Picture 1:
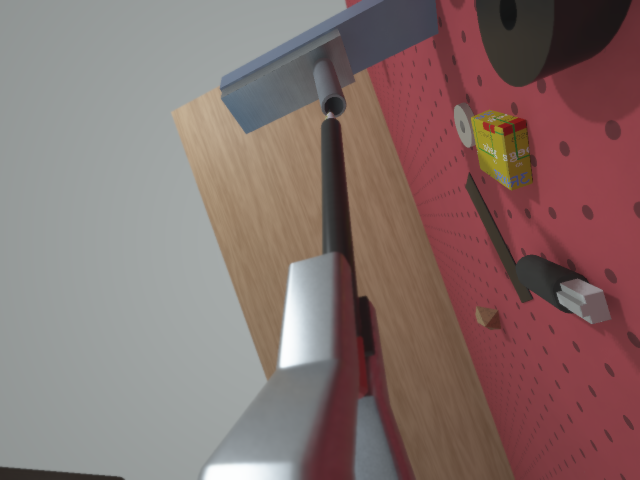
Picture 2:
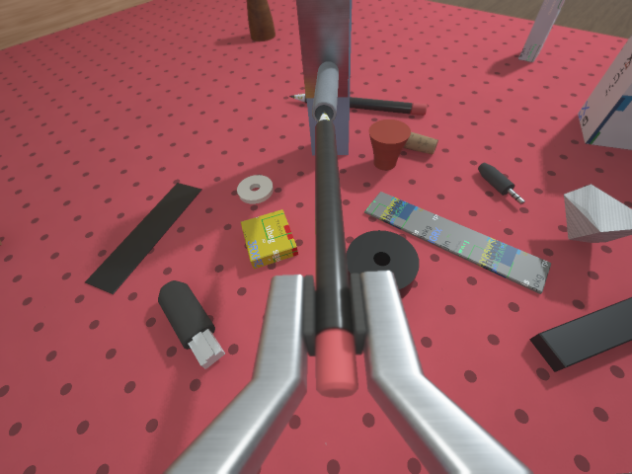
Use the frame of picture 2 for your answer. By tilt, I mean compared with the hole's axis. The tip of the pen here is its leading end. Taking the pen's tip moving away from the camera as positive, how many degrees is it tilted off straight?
6°
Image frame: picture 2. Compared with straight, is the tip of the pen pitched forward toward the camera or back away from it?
The tip is pitched back away from the camera.
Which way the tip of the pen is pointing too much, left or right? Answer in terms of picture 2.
It points too much to the left.
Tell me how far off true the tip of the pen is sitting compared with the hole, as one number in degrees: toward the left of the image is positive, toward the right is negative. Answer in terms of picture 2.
4°
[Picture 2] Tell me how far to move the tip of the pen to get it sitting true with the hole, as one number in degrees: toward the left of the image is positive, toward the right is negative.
-4°
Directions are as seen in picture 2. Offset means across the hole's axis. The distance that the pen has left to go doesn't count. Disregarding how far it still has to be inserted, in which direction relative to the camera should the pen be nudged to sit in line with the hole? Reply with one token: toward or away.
away
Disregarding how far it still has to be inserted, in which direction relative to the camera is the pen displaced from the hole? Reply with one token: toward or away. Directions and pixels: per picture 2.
toward
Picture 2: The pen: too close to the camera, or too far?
Too close
